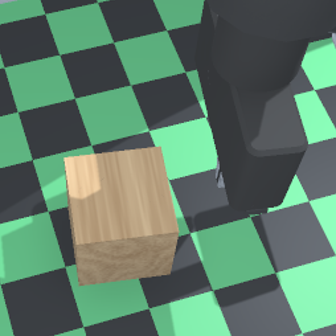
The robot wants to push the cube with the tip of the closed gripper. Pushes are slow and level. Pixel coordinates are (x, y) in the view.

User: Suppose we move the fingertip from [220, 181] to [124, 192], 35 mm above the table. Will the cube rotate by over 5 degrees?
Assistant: Yes.
